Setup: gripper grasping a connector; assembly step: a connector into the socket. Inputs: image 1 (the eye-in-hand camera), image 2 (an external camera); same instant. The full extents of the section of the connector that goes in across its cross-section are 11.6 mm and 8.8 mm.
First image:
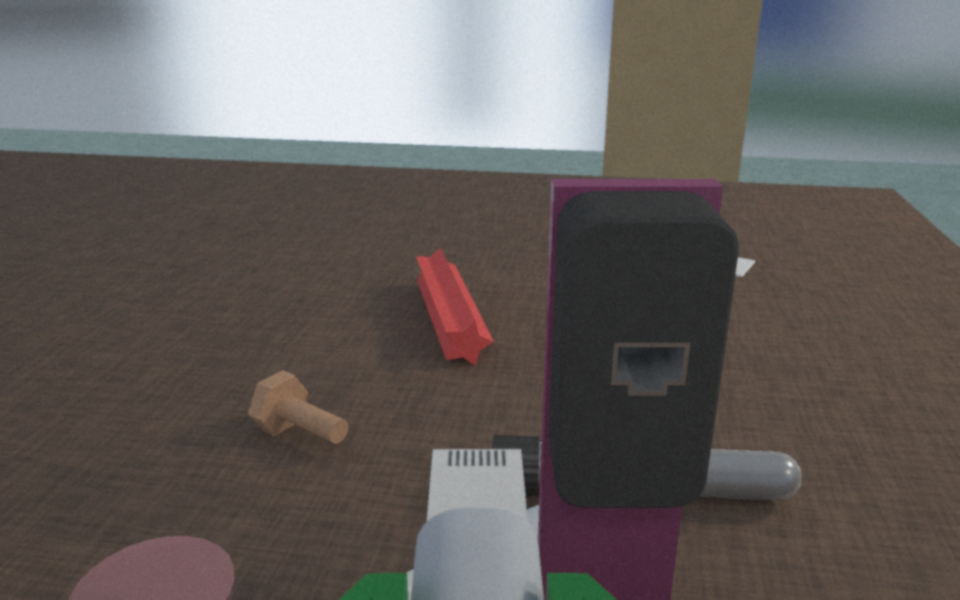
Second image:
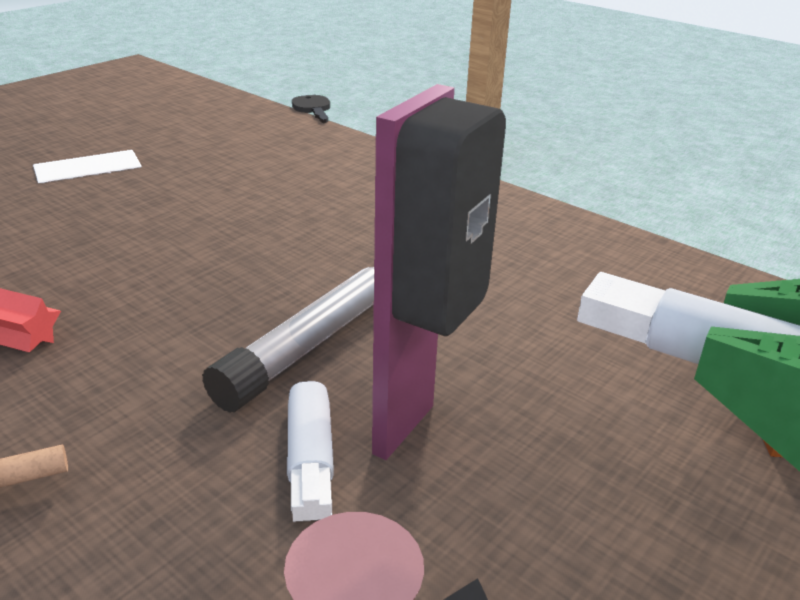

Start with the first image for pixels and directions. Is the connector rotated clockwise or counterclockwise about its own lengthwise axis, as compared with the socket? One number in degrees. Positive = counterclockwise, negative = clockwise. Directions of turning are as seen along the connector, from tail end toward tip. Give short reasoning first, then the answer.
Across its tip, its midline runs from (433, 469) to (520, 469)
Matched to the socket, that would run from (433, 469) to (520, 469)
So it's rolled about 0°
Answer: 0
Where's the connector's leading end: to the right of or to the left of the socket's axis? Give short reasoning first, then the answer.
Tip at (477, 469), socket at (650, 364)
Gap along the axis ≈ 41.5 mm
Pushed straight in, it lands at (477, 334)
Its miss has a component of 162.5 px left
Scale that way ≈ 5.48 px/mm
Offset = 162.5 / 5.48 = 29.7 mm
Answer: left
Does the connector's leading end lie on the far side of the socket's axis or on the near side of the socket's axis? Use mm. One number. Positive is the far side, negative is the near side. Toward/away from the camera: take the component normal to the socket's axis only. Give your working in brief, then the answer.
The first image: tip at (477, 469), socket at (650, 364)
The second image: tip at (588, 295), socket at (478, 217)
Let g be the gap along the axis, d the offset away from the first image's camera, and s the offset to the right in the first image
s ≈ -29.7 mm
In the first image it looks 4.6 mm out along the axis: 0.51 g + 0.85 d + 0.17 s = 4.6
In the second image it looks 27.7 mm out along the axis: 0.93 g + 0.24 d + 0.26 s = 27.7
Solving: g = 41.6 mm, d = -13.6 mm
Answer: -13.6
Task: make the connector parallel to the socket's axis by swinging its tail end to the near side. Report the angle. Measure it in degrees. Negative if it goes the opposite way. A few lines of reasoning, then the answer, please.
If it were straight, the connector would be seen about 35° from end-on
It's seen about 36° from end-on
Its tail end leans 36 - 35 = 1° to the far side, so its tip points to the near side
Answer: 1
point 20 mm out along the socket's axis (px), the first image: (674, 422)
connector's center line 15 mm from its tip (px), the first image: (477, 545)
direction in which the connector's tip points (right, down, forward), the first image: [0.00, -0.40, 0.91]
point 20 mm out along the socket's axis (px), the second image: (546, 236)
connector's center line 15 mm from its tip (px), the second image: (657, 317)
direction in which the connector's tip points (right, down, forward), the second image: [-0.86, -0.30, 0.42]
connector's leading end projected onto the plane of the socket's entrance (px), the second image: (422, 244)
